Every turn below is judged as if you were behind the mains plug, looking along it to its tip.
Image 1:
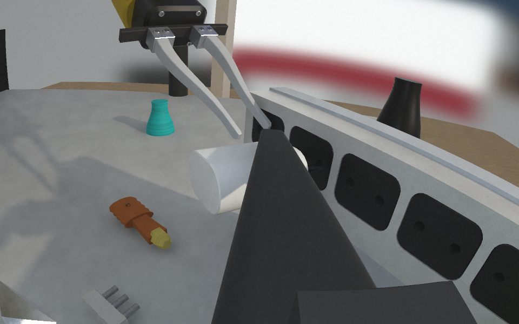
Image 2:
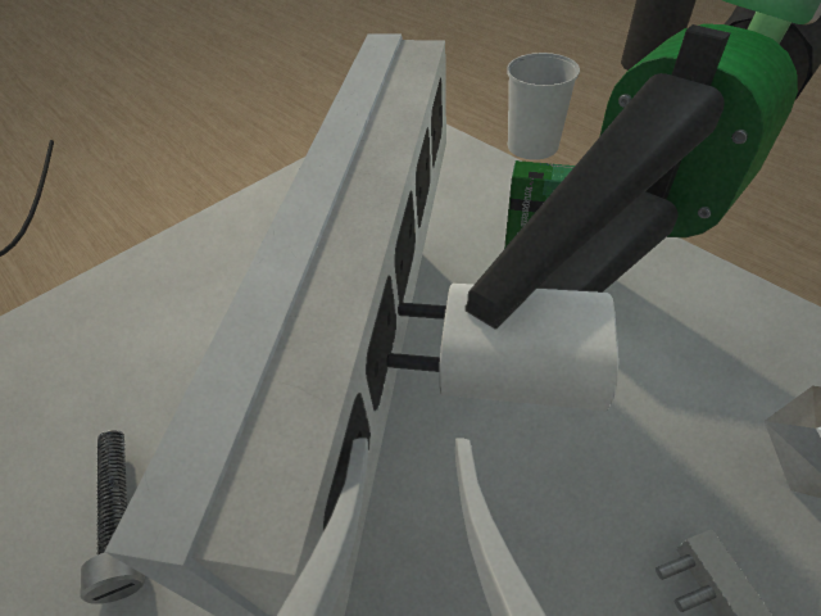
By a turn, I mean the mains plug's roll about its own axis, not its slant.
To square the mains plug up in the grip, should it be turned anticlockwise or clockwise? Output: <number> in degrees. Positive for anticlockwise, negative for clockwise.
-4
